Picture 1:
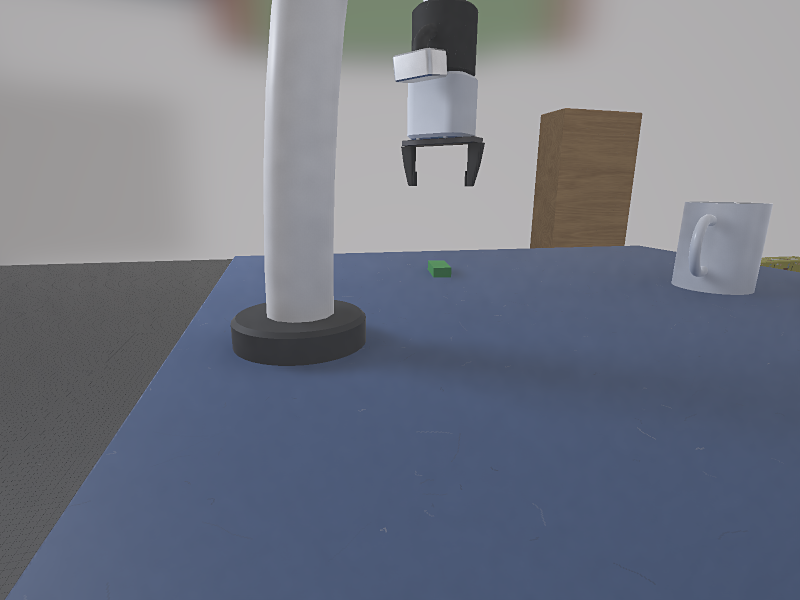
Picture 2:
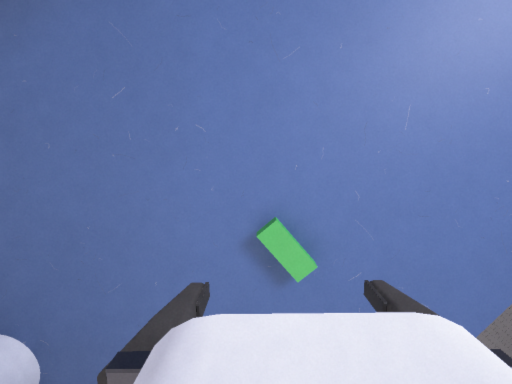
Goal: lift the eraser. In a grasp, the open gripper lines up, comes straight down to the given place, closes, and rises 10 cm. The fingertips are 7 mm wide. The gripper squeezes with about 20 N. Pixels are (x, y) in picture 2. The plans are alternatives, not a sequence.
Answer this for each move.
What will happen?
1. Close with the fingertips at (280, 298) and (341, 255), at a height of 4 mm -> The fingers miss it, and close on air.
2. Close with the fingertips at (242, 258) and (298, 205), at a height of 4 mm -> It's held firmly, and lifts cleanly.
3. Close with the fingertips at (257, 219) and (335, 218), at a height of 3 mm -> A finger catches its edge, and pushes it aside.
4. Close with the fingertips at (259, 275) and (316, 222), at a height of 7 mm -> It's held firmly, and lifts cleanly.
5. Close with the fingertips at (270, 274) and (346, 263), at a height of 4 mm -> A finger catches its edge, and pushes it aside.
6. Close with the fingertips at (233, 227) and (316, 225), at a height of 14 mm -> The fingers miss it, and close on air.
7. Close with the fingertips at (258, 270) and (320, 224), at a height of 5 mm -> It's held firmly, and lifts cleanly.
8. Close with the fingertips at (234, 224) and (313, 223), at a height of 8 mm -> It slips out as the fingers close.
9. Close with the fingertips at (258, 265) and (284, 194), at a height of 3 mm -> It's held firmly, and lifts cleanly.
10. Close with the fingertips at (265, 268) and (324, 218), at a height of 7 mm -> It's held firmly, and lifts cleanly.
